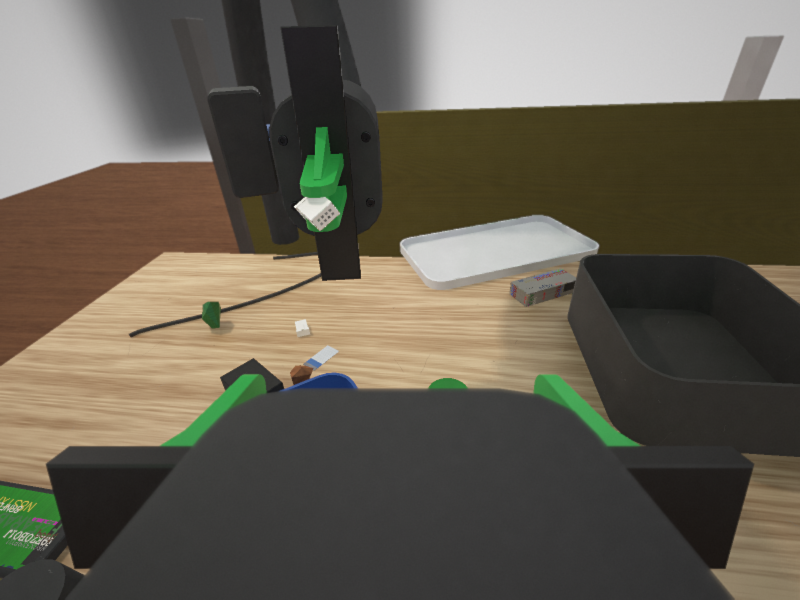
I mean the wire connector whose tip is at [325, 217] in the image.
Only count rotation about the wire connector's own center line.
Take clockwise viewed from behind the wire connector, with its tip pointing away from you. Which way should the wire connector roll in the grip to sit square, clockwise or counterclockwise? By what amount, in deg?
counterclockwise, 30°
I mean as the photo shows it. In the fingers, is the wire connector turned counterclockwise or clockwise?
counterclockwise
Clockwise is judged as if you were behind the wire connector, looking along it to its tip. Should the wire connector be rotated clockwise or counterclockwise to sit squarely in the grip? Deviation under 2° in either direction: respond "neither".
counterclockwise
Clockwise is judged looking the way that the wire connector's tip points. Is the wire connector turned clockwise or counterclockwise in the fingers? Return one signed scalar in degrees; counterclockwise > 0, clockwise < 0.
-30
